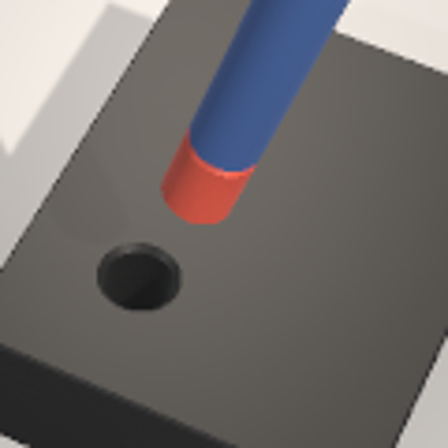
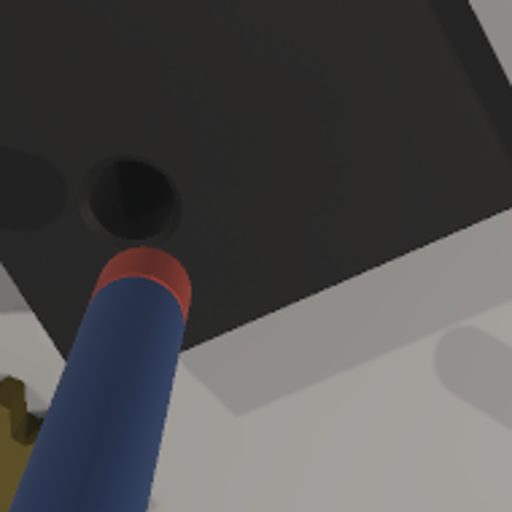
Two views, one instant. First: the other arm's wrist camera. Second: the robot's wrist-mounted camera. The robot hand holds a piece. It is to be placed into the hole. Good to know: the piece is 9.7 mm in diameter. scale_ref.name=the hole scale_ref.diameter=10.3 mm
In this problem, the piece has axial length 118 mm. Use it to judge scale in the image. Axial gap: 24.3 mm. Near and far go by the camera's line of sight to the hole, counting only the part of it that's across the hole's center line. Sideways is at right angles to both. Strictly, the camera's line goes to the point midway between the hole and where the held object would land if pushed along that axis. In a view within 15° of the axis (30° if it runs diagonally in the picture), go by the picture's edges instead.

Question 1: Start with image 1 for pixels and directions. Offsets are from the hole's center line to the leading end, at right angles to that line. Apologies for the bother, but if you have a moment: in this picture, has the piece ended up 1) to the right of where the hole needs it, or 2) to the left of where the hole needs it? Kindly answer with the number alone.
1
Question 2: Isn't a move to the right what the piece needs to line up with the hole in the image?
No
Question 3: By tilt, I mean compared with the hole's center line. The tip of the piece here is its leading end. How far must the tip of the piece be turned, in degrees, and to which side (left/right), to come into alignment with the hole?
11.6 degrees, right
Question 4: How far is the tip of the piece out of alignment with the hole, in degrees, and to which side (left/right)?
11.6 degrees, left
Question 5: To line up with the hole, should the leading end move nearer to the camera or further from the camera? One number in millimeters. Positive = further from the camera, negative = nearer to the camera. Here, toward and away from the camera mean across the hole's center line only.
4
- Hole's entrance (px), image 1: (139, 277)
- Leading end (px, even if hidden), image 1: (194, 198)
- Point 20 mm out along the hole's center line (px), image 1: (153, 186)
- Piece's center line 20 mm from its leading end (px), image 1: (249, 96)
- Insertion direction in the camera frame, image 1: [-0.02, 0.45, 0.89]
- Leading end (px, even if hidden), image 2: (145, 288)
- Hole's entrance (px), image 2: (130, 203)
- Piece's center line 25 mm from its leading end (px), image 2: (121, 367)
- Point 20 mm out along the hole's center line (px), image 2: (89, 275)
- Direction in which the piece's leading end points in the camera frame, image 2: [-0.10, -0.26, 0.96]
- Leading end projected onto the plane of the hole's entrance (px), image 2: (189, 200)
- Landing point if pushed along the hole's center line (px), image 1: (173, 307)
